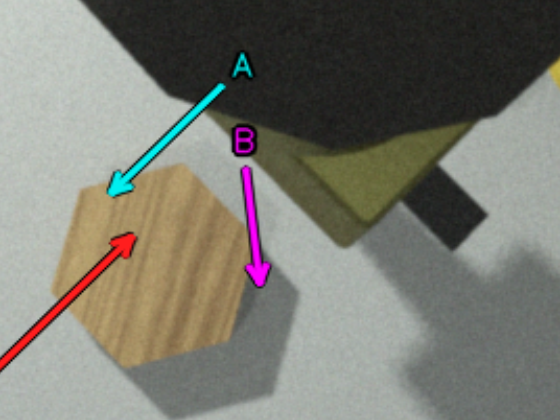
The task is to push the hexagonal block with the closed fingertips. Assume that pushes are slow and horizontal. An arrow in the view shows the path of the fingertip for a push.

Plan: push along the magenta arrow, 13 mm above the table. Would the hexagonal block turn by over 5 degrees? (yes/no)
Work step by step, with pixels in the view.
The push goes from (245, 169) to (259, 282).
In the view, it goes mostly down.
The center of mass is at (156, 266).
The push's line passes right of the center of mass.
Pushing down, right of the center of mass, turns it clockwise.
Answer: yes
